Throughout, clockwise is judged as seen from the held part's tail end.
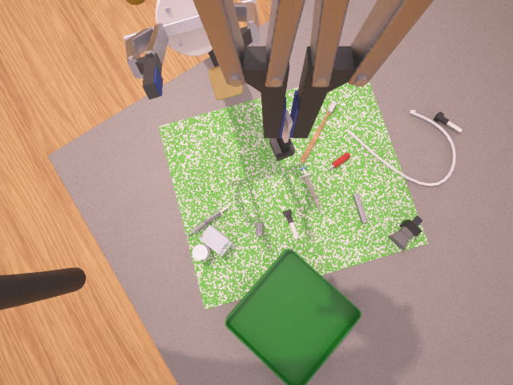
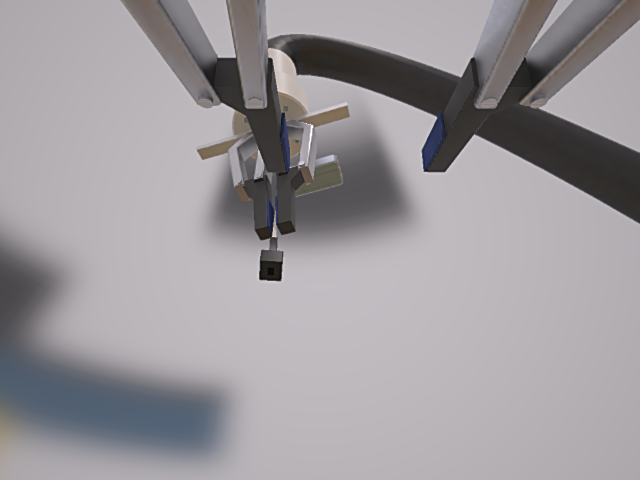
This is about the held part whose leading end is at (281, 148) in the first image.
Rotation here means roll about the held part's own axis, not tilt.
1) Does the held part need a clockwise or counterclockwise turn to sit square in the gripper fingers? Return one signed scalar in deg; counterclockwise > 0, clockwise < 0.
-22
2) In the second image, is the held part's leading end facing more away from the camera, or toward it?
Toward
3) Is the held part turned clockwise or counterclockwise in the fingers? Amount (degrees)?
Counterclockwise, 22 deg
